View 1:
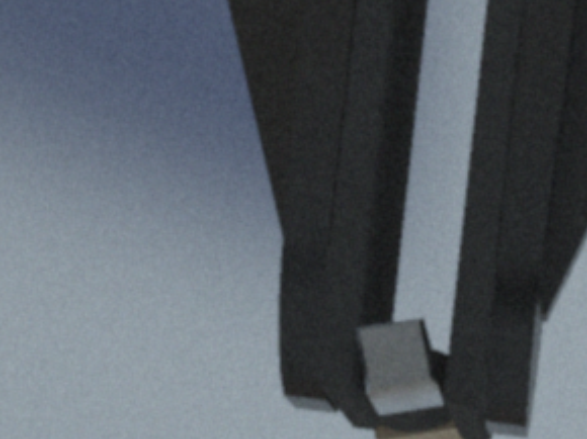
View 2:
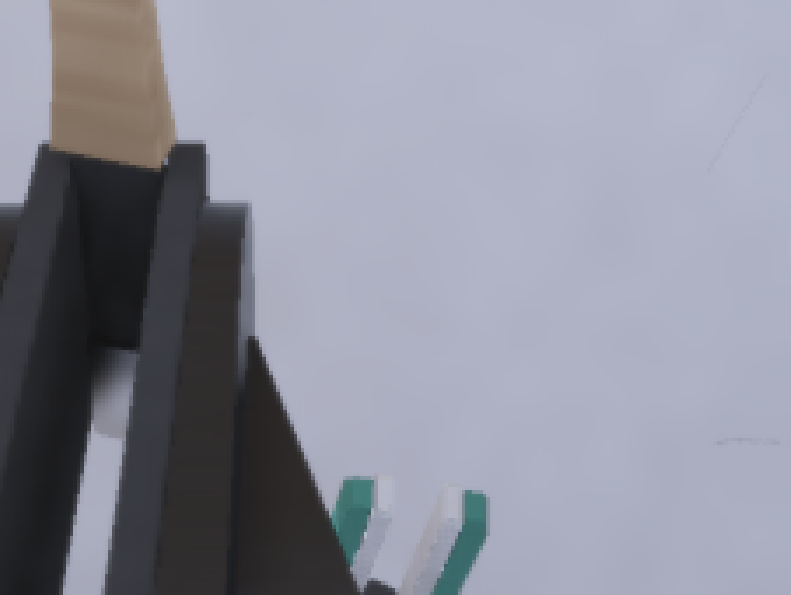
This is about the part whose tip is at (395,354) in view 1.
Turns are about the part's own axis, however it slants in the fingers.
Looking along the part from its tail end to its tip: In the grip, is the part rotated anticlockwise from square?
no

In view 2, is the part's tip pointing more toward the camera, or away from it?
away
